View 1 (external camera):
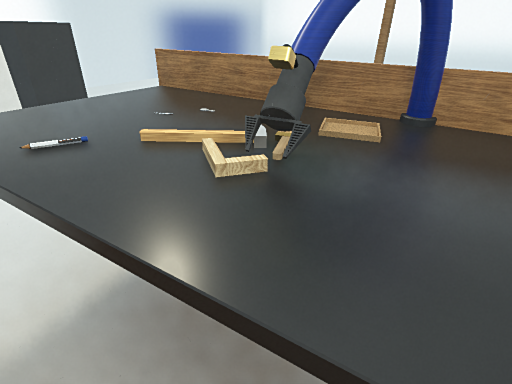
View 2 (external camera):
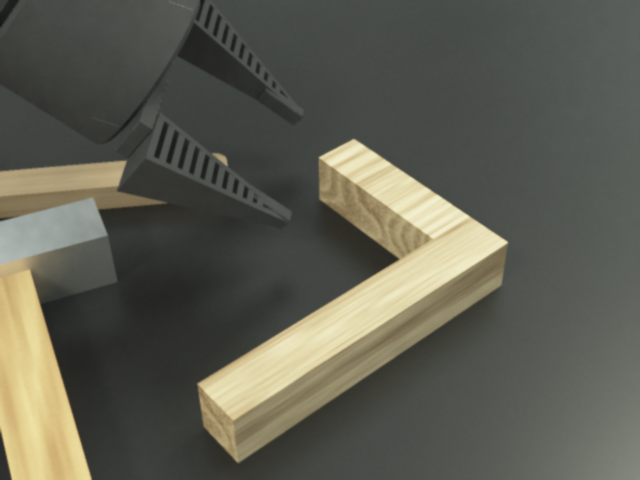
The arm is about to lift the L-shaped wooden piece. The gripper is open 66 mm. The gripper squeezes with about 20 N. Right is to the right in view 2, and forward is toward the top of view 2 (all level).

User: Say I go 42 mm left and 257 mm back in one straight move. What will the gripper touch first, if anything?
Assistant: The L-shaped wooden piece
